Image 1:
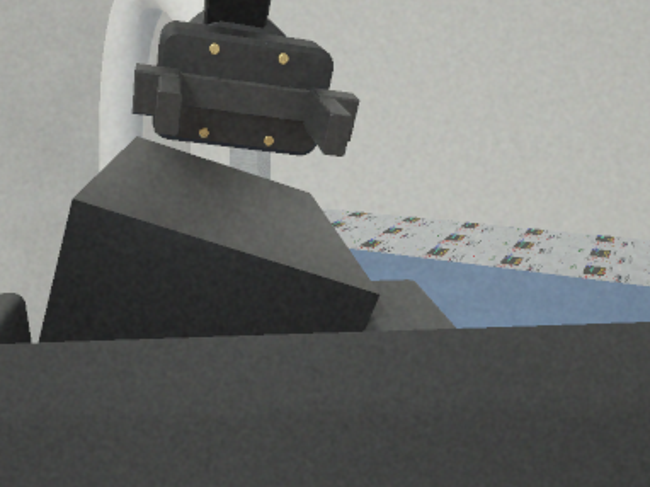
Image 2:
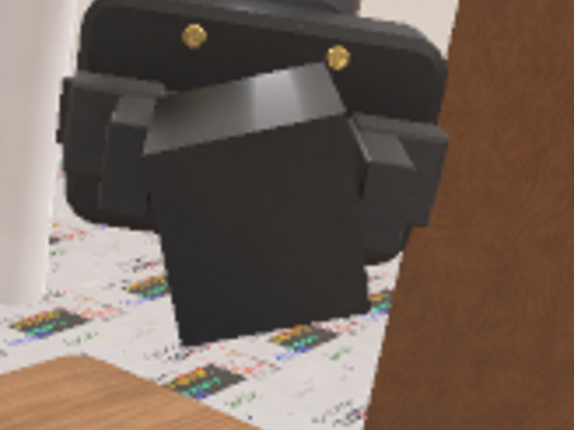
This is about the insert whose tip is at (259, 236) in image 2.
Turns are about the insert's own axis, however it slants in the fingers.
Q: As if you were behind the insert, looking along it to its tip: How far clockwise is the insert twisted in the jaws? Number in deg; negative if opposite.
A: 20
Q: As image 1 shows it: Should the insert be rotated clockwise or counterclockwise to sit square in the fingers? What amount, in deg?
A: Counterclockwise, 20 deg
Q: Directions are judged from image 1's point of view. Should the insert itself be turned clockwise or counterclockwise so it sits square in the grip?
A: Counterclockwise
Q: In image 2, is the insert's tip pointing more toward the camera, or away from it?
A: Toward
